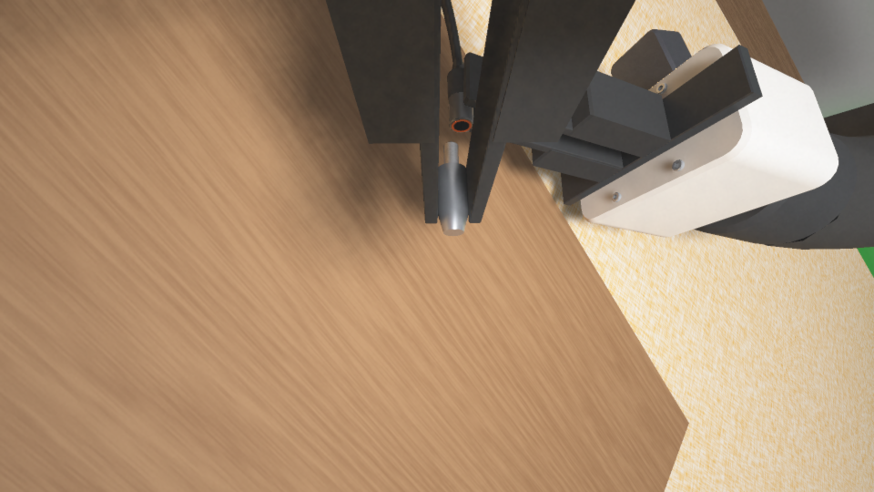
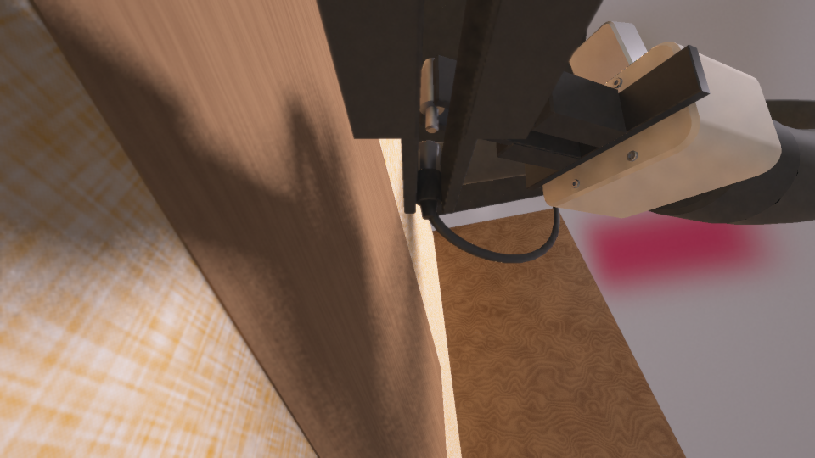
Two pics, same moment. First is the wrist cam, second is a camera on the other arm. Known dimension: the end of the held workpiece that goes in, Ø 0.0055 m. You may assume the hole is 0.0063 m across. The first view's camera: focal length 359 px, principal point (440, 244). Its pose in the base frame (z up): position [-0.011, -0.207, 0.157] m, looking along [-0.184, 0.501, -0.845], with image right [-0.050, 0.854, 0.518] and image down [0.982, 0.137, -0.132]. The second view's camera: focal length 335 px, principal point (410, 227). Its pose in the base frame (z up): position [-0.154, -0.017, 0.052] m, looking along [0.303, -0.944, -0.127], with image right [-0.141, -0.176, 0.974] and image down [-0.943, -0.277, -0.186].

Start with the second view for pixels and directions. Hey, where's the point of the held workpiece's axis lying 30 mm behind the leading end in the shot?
(431, 72)

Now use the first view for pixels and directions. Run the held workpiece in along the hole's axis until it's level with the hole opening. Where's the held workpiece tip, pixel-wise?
(449, 119)

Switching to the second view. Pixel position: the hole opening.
(427, 146)

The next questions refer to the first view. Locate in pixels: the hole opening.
(461, 126)

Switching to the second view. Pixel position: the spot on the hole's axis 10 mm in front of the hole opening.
(427, 124)

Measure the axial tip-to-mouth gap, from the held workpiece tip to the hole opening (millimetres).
11.0 mm

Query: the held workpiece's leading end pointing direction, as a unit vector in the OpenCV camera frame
[-0.01, 0.96, -0.29]

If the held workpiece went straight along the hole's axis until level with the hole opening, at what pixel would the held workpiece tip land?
(432, 153)

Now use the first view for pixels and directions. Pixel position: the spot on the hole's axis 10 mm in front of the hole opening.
(462, 148)

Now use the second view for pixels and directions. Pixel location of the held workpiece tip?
(432, 130)

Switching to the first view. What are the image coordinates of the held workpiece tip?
(450, 144)

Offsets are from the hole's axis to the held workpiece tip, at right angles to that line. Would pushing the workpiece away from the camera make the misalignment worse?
No

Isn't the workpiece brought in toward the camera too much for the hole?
Yes

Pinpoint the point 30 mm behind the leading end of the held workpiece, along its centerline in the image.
(453, 218)

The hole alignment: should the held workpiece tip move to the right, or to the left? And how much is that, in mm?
Right, 4.4 mm

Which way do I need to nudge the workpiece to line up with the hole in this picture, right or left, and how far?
Right, 4.4 mm

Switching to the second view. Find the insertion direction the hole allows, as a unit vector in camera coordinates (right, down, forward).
[0.00, 0.96, -0.28]
